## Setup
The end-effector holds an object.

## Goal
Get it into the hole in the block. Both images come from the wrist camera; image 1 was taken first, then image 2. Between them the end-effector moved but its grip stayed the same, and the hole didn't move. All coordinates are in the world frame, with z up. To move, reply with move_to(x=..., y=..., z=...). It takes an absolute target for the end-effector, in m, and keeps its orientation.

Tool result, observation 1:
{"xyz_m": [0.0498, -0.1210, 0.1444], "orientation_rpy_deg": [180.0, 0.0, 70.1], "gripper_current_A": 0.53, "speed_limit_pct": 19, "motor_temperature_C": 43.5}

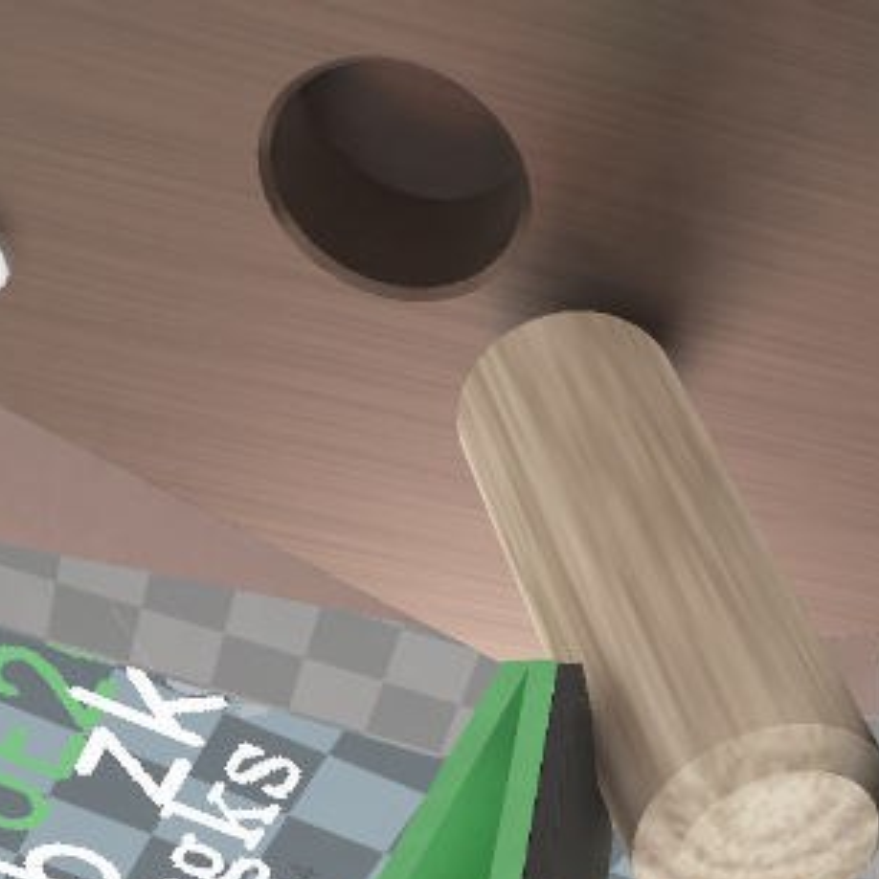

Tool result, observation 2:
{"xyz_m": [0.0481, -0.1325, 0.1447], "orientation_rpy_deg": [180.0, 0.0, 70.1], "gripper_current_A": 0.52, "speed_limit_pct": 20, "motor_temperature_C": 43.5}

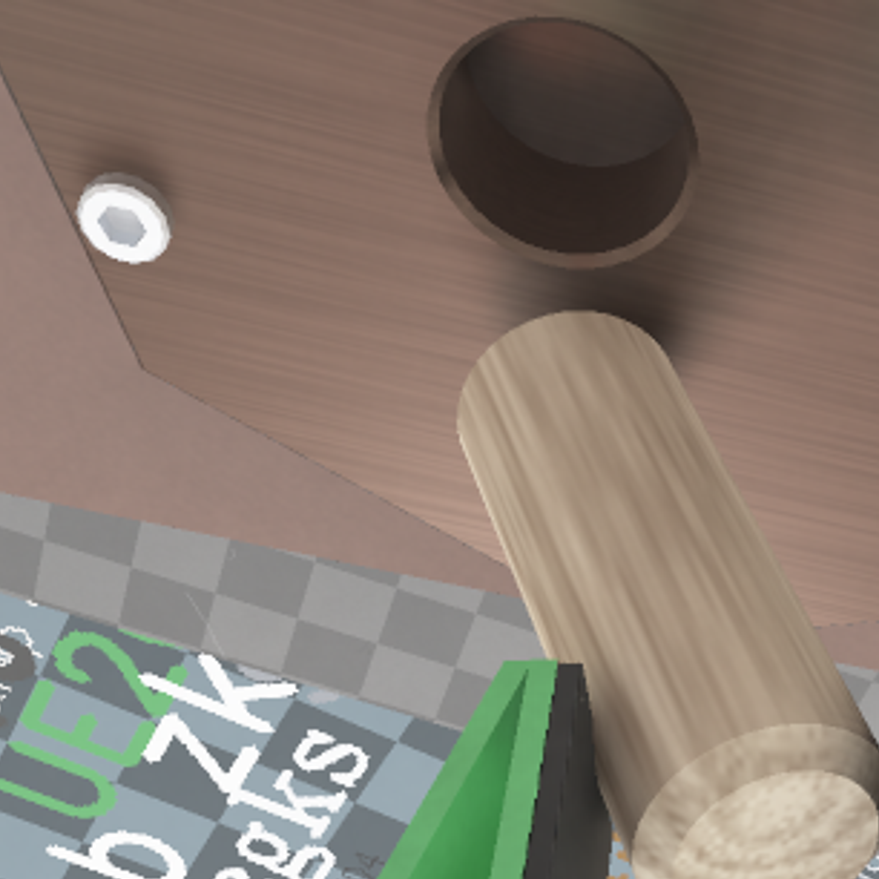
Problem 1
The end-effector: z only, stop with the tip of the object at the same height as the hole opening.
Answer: move_to(x=0.0481, y=-0.1325, z=0.1412)
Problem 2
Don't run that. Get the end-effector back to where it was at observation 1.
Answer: move_to(x=0.0498, y=-0.1210, z=0.1444)
